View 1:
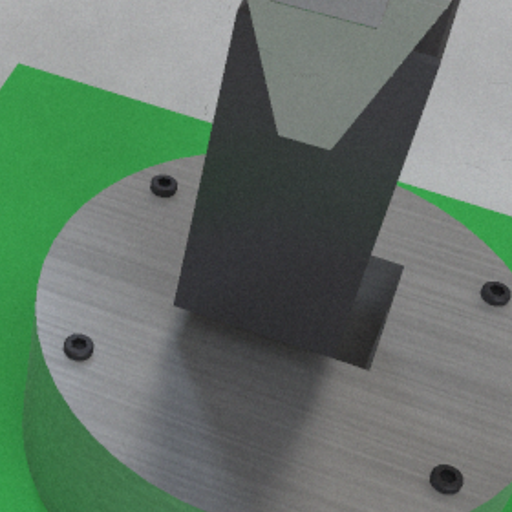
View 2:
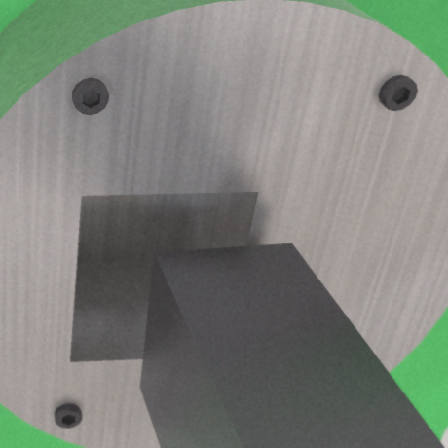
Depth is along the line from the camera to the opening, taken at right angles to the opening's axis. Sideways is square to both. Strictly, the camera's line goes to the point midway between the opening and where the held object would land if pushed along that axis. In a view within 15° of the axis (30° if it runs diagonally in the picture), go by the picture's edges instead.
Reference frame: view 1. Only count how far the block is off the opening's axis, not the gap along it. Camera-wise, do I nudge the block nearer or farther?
farther
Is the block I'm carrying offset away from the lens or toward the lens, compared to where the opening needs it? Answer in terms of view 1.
It's offset toward the lens.
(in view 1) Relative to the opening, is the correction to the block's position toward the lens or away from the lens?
Away from the lens
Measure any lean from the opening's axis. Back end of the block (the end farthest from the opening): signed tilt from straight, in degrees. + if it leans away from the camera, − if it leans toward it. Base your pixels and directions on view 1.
-2°
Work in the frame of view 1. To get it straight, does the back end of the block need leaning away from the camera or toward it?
Away from the camera
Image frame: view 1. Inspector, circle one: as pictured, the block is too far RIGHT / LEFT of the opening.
Left
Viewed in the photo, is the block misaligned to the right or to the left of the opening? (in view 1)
Left
